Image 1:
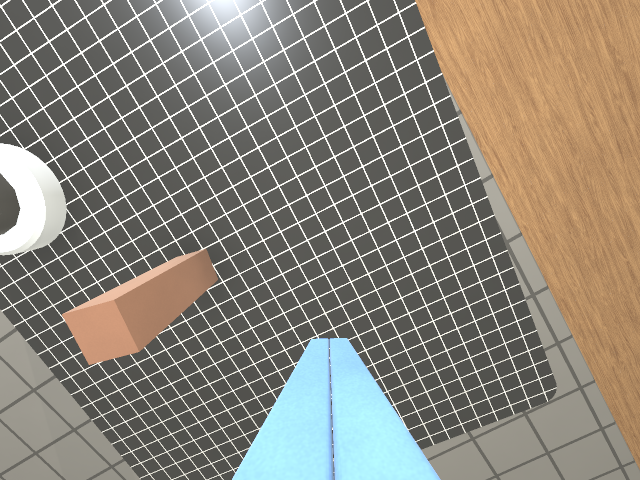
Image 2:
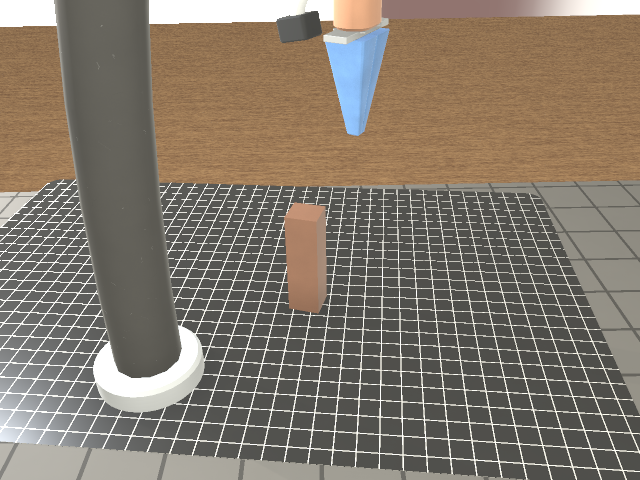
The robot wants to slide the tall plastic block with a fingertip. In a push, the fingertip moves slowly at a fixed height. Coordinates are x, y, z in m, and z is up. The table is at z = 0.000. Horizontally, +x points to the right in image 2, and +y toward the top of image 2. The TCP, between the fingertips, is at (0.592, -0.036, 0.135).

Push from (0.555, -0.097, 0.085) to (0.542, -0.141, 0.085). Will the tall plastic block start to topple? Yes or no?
Yes
